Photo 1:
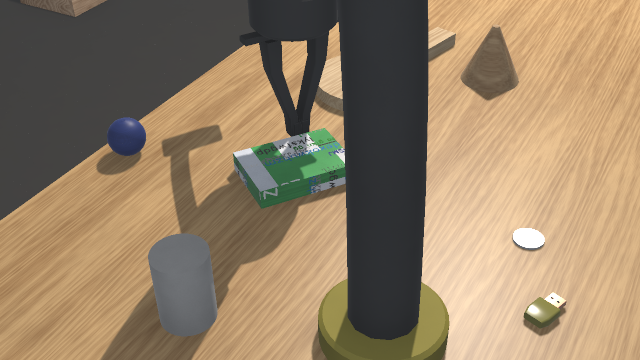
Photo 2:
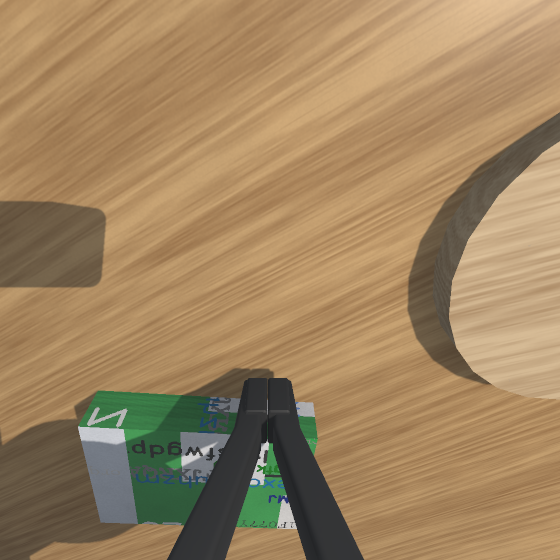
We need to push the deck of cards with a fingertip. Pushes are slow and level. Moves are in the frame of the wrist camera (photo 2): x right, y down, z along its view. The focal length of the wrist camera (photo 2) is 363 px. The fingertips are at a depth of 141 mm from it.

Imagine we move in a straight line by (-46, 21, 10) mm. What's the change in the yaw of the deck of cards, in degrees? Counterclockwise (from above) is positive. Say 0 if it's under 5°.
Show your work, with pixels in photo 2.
The push goes from (267, 393) to (159, 435).
In photo 2, it goes mostly left.
The center of mass is at (204, 464).
The push's line passes above the center of mass.
Pushing left, above the center of mass, turns it counterclockwise.
Answer: 16
